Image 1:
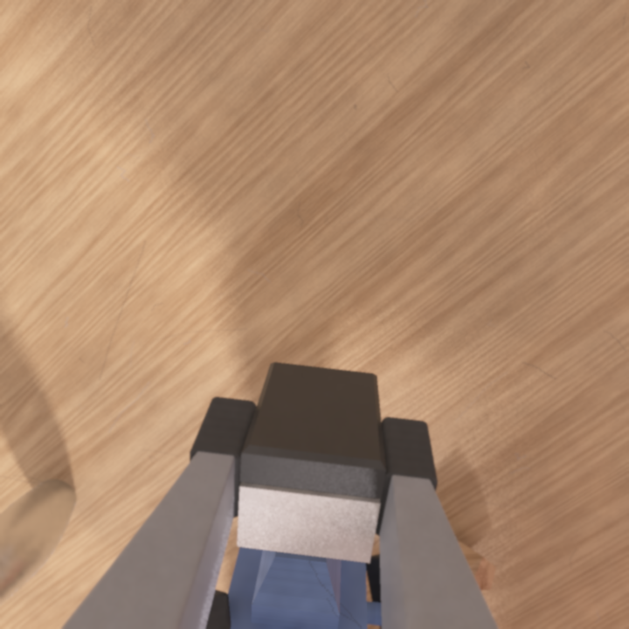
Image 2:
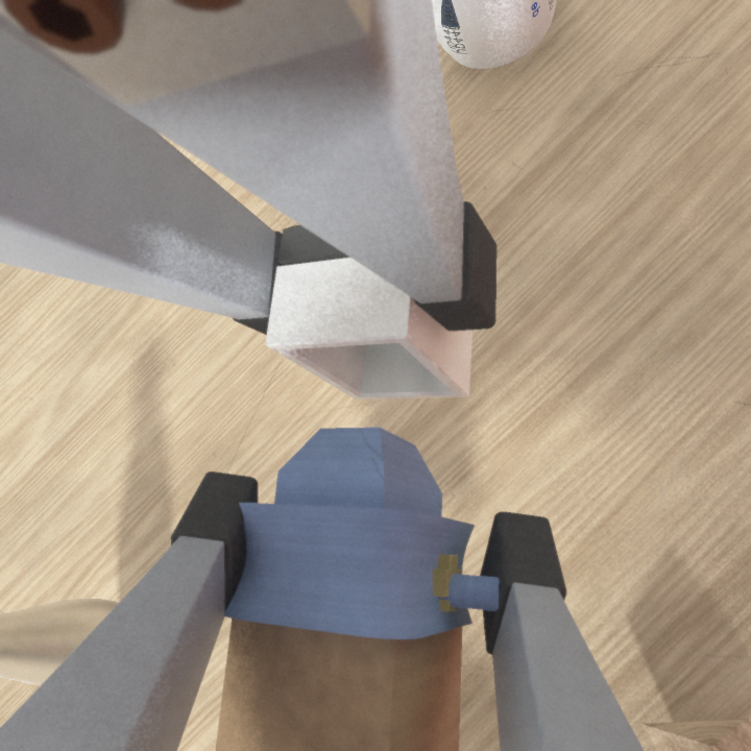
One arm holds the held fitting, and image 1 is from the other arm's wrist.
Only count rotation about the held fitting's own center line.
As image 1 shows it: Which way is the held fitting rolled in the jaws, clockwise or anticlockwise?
Clockwise

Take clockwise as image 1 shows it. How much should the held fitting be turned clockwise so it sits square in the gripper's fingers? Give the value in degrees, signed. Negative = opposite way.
-25

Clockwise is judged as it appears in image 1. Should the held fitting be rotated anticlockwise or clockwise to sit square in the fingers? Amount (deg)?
Anticlockwise, 25°
